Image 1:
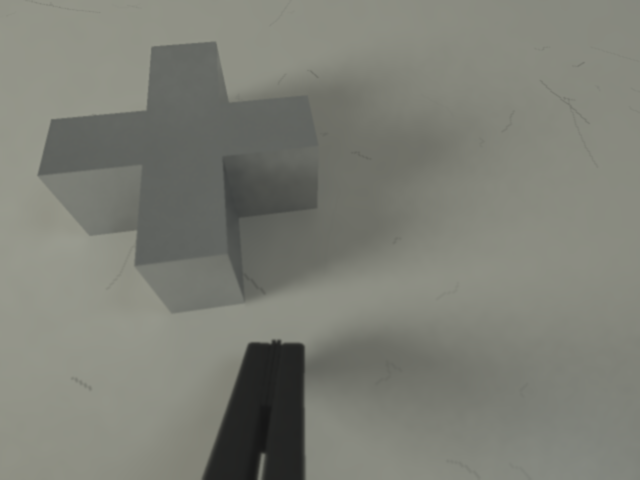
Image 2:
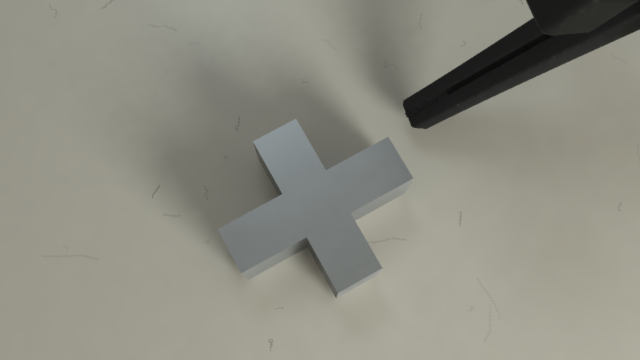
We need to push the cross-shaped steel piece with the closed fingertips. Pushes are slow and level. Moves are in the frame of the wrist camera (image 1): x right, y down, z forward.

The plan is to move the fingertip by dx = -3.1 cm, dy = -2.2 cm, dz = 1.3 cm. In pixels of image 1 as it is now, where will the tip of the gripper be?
(181, 278)

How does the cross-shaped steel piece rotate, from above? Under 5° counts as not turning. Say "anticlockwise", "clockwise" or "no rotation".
clockwise

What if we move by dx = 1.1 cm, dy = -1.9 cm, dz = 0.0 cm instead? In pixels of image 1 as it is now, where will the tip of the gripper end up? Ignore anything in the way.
(316, 292)
